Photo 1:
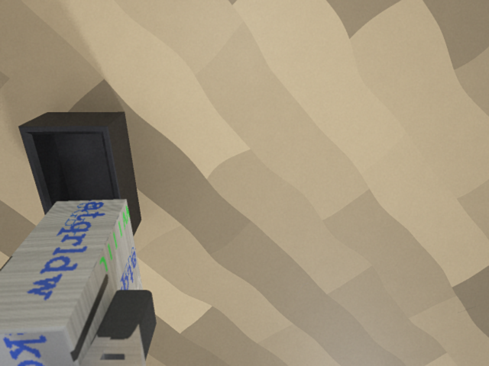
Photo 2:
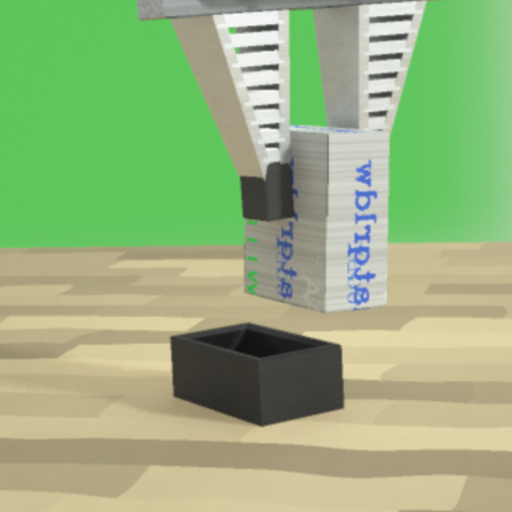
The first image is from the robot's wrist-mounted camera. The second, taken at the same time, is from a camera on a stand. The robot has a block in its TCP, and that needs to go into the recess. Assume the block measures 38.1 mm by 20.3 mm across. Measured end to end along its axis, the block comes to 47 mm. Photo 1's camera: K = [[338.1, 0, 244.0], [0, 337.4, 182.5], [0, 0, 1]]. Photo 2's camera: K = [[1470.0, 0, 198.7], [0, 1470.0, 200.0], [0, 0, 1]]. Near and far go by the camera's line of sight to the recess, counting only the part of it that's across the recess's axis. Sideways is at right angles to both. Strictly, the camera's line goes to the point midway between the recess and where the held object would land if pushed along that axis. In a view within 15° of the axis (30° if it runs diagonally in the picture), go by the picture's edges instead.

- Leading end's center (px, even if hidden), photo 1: [104, 249]
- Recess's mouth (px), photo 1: [78, 191]
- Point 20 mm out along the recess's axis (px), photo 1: [48, 223]
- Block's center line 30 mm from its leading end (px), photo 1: [68, 326]
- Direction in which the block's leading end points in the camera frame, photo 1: [-0.07, -0.46, 0.89]
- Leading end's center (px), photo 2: [313, 300]
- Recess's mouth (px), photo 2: [253, 339]
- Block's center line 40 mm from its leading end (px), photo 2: [315, 154]
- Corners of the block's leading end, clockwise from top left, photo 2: [246, 293], [301, 287], [383, 307], [325, 313]
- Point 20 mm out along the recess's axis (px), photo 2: [249, 269]
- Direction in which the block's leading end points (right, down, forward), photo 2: [0.00, 0.99, 0.10]
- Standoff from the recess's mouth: 12 mm
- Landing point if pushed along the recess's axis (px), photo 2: [315, 342]
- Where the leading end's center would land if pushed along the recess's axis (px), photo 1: [115, 229]
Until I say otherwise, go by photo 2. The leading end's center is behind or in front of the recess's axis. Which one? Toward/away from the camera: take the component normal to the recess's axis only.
In front
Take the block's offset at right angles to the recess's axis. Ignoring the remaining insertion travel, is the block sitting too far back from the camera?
No.
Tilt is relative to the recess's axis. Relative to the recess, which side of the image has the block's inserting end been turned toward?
Left
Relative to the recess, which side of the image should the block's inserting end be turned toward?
Right
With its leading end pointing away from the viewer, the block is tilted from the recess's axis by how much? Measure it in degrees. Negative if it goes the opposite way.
-0.5
